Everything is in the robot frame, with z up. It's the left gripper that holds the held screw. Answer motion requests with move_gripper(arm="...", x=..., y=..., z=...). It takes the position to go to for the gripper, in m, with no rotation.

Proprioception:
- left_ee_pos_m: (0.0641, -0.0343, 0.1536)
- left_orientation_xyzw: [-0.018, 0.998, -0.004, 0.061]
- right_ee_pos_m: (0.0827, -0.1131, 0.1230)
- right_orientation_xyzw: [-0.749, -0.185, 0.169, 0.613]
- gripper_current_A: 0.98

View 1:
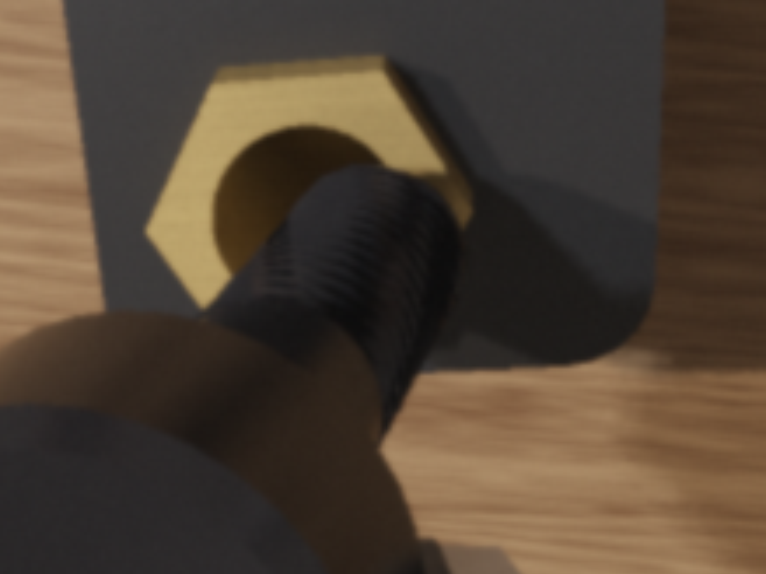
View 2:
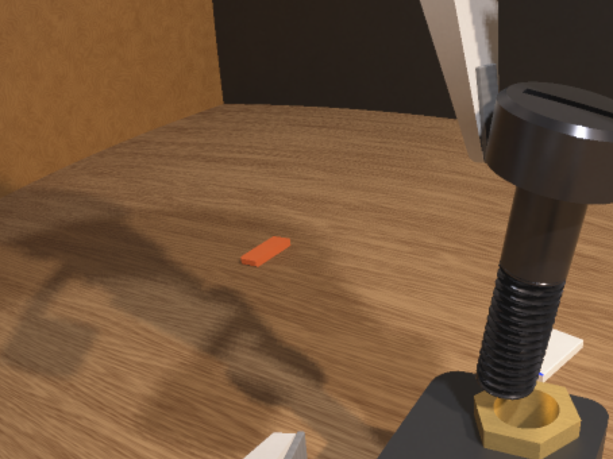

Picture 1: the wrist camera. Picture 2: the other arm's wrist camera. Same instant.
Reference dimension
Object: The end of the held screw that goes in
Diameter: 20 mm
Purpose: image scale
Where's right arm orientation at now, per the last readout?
[-0.749, -0.185, 0.169, 0.613]
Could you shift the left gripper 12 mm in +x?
move_gripper(arm="left", x=0.0761, y=-0.0343, z=0.1536)
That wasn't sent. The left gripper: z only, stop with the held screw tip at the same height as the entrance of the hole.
move_gripper(arm="left", x=0.0641, y=-0.0343, z=0.1458)
